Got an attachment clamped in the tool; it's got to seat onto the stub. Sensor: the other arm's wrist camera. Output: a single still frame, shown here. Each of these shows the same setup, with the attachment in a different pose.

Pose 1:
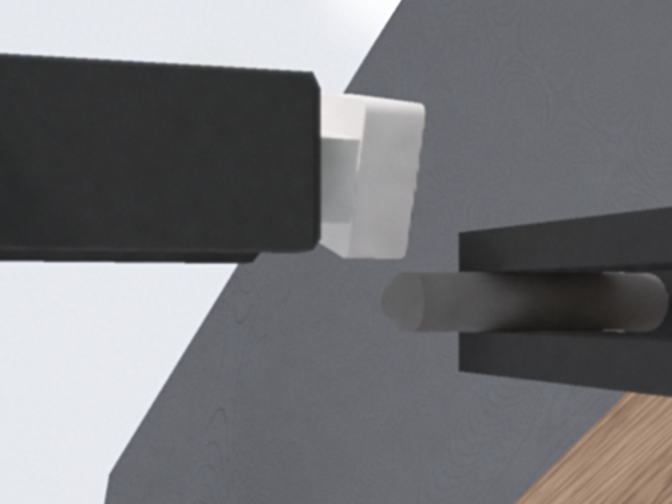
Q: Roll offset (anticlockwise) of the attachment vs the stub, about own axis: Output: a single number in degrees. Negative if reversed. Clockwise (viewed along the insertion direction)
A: -17
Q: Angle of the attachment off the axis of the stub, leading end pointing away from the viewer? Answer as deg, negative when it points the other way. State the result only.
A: +3
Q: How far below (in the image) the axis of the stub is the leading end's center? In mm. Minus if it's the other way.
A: -18
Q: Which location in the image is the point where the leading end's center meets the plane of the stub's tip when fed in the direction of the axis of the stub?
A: (394, 172)
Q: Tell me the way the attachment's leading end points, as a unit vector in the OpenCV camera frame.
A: [0.97, 0.00, 0.26]

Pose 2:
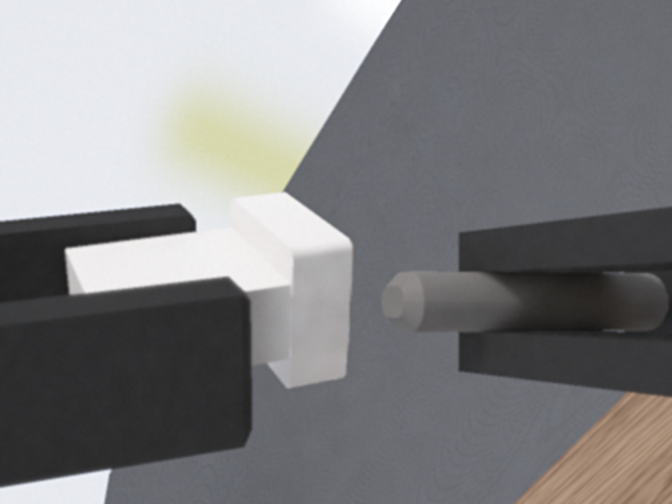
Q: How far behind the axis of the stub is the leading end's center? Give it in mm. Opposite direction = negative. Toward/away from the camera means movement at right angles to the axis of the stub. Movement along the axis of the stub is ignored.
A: +2
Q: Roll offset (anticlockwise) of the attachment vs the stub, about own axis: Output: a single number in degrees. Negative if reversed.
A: -24
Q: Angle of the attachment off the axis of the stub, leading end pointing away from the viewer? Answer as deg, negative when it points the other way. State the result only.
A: +5
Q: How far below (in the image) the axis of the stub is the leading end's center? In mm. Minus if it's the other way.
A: -3
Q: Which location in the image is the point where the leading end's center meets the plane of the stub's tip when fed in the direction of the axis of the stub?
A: (387, 281)
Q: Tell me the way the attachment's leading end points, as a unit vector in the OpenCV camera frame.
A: [0.95, -0.15, 0.29]

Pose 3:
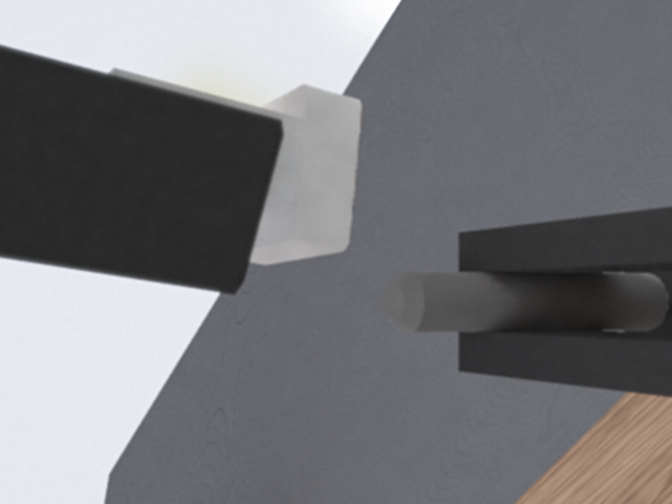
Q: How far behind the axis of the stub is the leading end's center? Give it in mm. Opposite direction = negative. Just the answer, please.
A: +2
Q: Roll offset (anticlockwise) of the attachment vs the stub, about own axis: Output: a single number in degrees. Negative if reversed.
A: +3
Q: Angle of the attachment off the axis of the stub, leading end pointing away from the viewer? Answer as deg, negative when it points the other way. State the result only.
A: +12
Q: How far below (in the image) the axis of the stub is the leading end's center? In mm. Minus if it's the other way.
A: -15
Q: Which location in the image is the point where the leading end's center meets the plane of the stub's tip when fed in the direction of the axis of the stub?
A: (391, 191)
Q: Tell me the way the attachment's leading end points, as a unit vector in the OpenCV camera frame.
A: [0.89, 0.14, 0.42]

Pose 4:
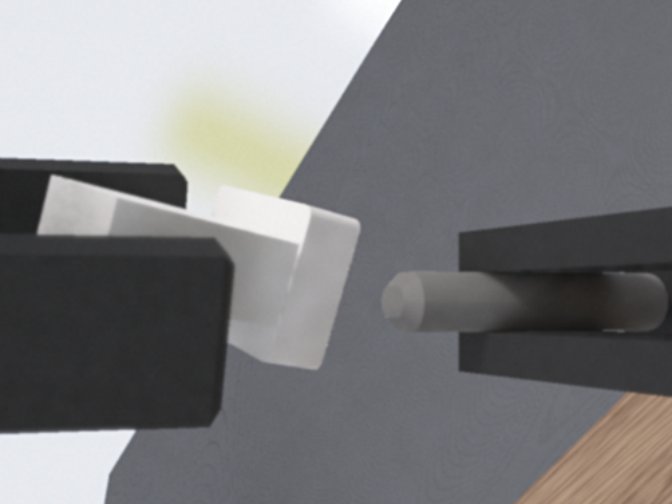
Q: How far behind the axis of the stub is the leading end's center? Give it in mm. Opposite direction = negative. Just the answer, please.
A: 0
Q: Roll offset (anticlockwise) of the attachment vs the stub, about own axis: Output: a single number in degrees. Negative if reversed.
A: -12
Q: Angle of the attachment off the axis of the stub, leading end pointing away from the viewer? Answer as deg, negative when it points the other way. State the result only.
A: +20
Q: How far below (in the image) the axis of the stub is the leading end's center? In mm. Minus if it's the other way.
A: -3
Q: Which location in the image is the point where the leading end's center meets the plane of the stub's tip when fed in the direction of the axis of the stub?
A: (391, 279)
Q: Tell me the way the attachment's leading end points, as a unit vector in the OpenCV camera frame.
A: [0.83, 0.16, 0.53]

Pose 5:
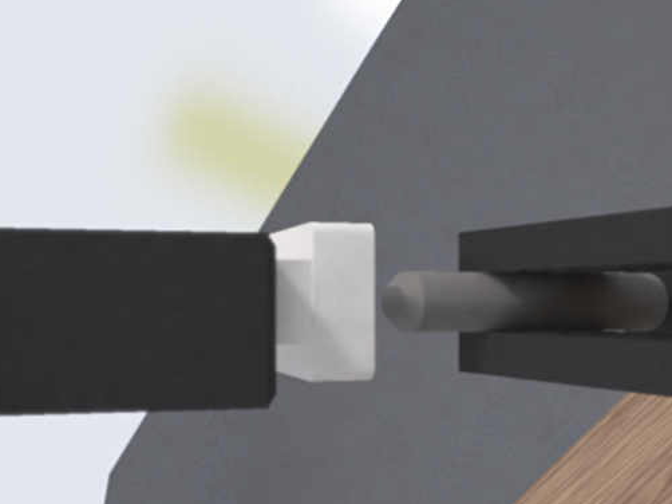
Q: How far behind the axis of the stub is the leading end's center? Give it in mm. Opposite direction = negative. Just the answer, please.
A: 0
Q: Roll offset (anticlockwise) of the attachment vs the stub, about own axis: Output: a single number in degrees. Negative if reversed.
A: 0
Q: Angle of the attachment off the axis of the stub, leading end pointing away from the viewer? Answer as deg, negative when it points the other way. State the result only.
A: 0
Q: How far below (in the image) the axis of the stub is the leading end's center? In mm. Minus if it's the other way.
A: 0
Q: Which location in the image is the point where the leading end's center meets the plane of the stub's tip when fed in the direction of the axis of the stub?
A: (392, 301)
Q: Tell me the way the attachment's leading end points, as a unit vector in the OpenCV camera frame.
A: [0.98, 0.00, 0.21]

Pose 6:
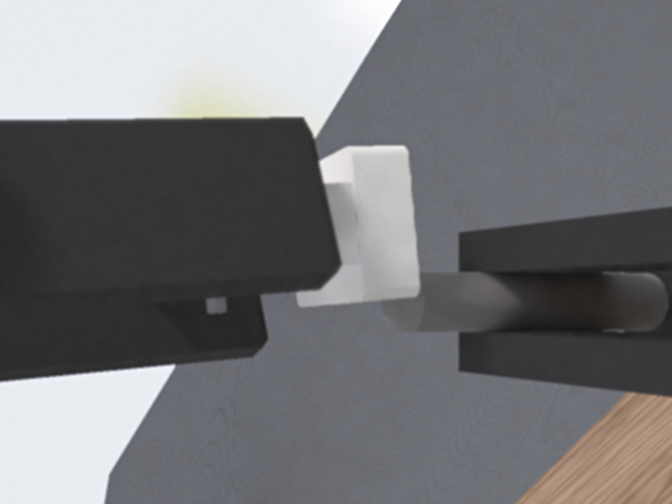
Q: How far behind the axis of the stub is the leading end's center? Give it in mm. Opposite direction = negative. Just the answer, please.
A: +2
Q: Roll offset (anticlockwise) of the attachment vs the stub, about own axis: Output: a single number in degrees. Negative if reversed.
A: +2
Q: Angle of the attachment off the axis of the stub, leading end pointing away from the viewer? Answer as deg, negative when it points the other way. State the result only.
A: +4
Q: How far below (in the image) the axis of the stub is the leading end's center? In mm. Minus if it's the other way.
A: -10
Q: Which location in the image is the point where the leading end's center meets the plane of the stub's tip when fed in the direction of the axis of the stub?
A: (387, 231)
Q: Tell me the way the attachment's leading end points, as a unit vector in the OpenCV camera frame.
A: [0.96, -0.07, 0.29]

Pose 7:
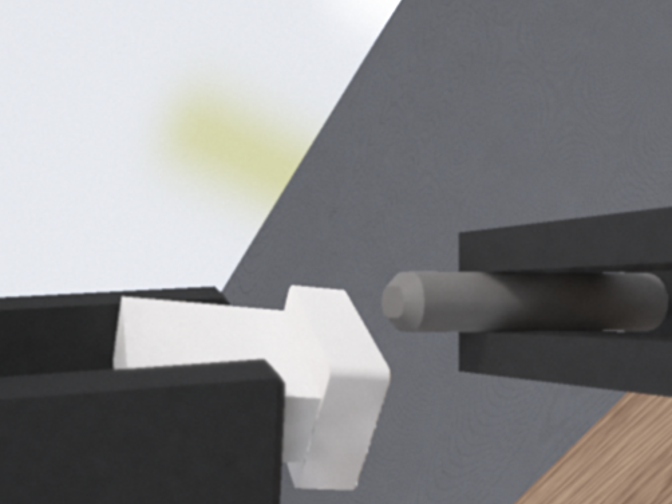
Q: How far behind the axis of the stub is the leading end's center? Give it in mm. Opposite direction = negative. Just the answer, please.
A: +3
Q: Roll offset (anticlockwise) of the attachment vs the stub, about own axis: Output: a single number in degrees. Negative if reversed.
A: -29
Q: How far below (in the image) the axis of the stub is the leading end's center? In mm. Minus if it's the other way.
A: +12
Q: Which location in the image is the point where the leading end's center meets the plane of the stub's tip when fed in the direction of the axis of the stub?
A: (385, 385)
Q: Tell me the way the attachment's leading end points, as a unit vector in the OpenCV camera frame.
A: [0.97, 0.09, 0.21]

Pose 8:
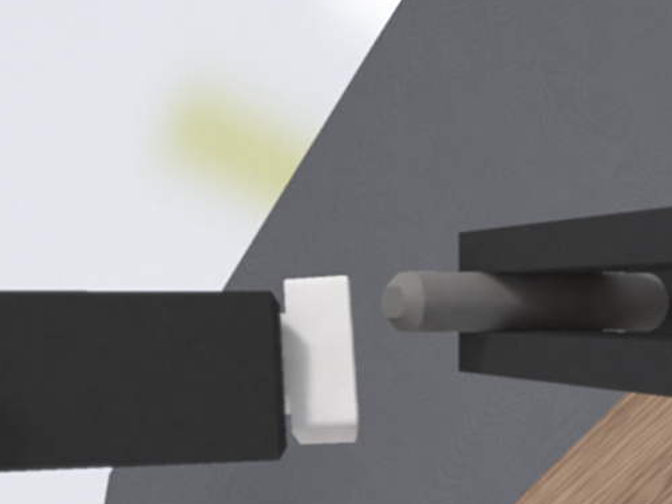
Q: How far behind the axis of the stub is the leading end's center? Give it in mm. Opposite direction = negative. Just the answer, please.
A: 0
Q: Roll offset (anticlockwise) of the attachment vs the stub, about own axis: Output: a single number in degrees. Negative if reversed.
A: +14
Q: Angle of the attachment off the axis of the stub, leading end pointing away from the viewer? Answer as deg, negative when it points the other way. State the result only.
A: -20
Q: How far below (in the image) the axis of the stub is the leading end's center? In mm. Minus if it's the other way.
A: +9
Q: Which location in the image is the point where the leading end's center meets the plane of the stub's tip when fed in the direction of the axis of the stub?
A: (394, 363)
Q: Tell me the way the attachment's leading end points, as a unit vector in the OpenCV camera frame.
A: [0.99, -0.06, -0.13]
